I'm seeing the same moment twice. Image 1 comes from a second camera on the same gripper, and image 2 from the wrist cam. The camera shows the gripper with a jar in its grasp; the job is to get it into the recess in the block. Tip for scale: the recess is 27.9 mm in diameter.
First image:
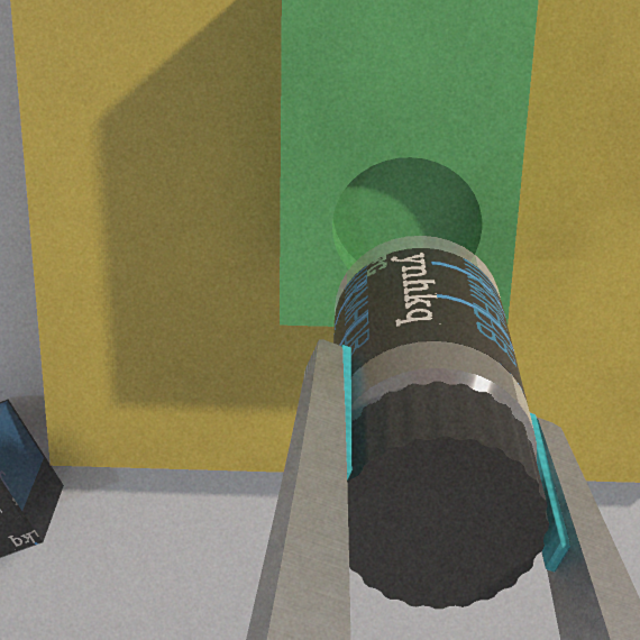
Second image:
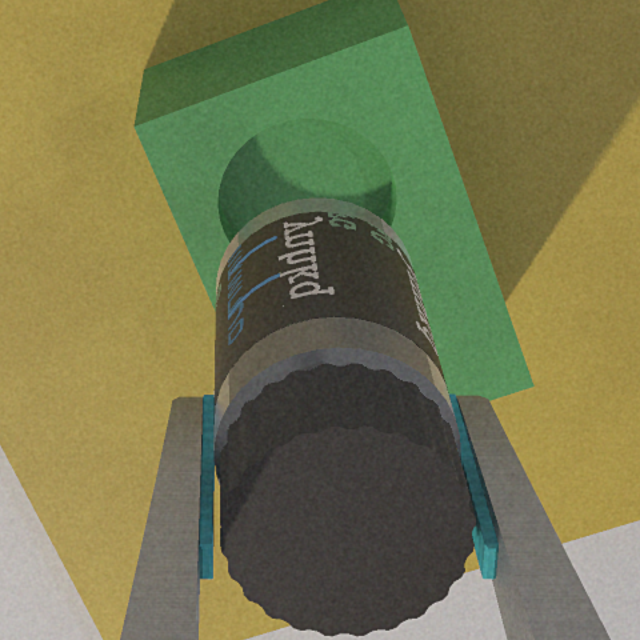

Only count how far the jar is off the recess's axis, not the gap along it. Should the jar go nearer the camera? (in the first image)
Yes
